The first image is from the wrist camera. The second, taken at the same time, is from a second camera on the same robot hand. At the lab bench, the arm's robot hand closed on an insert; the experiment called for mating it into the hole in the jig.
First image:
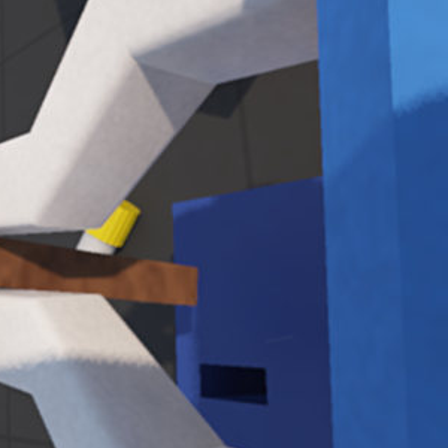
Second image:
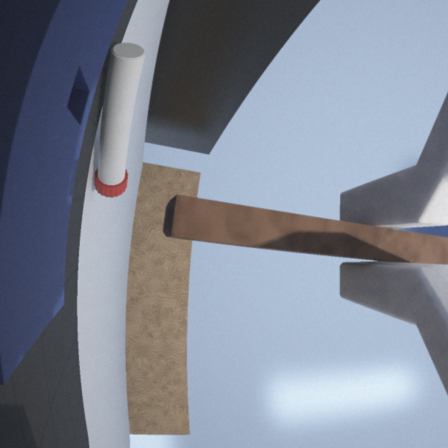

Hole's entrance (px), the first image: (231, 383)
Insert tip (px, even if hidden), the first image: (166, 285)
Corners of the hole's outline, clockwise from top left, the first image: (199, 363), (265, 367), (268, 405), (200, 397)
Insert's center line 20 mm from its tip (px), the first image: (91, 276)
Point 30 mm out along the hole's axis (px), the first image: (133, 386)
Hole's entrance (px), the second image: (79, 98)
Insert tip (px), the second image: (165, 216)
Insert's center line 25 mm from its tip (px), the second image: (291, 234)
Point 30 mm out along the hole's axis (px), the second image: (229, 128)
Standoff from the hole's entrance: 21 mm
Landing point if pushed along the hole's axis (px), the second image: (57, 200)
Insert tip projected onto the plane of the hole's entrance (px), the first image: (230, 293)
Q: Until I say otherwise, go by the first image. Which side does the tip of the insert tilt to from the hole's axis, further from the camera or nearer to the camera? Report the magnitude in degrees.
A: 0°
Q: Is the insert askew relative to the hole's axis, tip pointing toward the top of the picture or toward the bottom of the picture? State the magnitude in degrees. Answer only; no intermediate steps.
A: 0°
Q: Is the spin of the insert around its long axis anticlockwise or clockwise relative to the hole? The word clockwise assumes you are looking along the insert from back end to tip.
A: Clockwise
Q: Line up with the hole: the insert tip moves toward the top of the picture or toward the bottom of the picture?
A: Down
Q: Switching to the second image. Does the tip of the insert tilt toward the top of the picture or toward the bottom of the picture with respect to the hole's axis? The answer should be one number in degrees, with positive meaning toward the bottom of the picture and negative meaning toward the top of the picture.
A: 0
